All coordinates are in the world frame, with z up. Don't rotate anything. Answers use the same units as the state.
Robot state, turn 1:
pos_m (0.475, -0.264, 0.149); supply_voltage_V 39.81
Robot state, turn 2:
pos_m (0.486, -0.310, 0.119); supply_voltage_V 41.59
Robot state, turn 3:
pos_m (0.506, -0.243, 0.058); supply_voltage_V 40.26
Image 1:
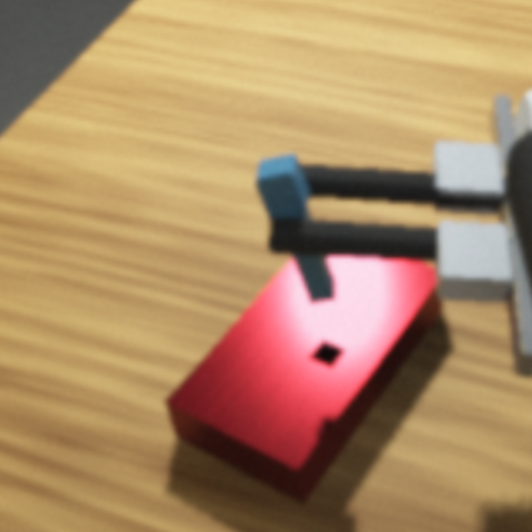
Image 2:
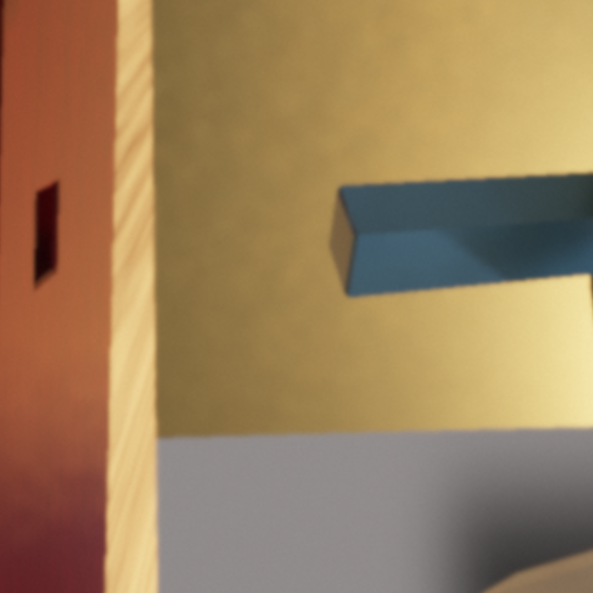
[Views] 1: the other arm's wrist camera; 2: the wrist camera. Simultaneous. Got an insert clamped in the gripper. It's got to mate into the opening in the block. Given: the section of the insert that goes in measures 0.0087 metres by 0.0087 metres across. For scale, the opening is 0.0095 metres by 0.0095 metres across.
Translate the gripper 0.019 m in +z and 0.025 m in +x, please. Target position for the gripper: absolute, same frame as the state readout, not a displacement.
(0.531, -0.243, 0.077)

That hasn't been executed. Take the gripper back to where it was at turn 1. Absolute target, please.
(0.475, -0.264, 0.149)

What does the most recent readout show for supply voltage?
40.26 V
